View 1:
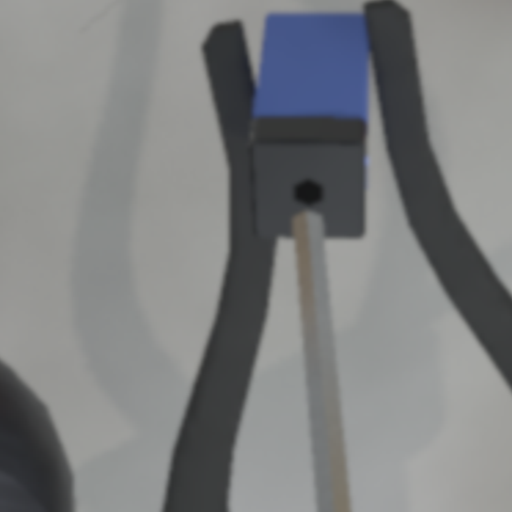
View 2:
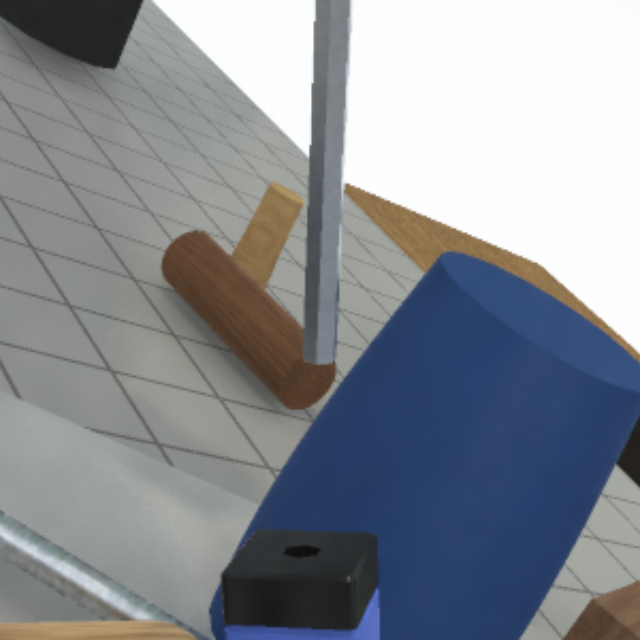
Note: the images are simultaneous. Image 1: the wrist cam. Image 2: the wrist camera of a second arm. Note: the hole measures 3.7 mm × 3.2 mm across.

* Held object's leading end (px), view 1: [307, 222]
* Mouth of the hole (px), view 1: [308, 192]
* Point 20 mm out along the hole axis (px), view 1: [300, 307]
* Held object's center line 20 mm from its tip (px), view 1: [320, 367]
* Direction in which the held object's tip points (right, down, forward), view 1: [-0.07, -0.74, 0.67]
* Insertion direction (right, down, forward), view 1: [0.03, -0.68, 0.73]
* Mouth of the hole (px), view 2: [301, 551]
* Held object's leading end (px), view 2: [319, 360]
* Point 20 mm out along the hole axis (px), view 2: [291, 333]
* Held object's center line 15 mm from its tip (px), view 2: [326, 193]
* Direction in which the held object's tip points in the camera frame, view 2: [-0.06, 0.87, 0.48]
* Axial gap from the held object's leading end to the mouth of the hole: 16 mm
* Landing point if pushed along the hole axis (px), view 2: [325, 526]
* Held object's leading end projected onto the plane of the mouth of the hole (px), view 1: [313, 132]
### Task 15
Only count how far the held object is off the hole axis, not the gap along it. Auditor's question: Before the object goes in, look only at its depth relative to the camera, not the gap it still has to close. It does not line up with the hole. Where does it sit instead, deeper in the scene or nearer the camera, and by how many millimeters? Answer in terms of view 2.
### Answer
Deeper in the scene, 7 mm
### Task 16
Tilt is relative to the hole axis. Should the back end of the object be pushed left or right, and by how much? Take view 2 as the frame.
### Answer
Left, 4°
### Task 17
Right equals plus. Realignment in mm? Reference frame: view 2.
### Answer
-2 mm
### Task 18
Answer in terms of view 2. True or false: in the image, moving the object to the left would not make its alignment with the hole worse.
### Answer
True
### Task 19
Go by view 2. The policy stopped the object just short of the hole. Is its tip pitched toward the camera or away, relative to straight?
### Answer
Its tip is pitched away from the camera.
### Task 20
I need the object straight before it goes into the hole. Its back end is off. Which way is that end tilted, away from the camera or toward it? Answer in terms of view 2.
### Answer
Toward the camera.
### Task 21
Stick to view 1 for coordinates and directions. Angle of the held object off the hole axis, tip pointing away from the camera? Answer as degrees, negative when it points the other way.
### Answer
-5
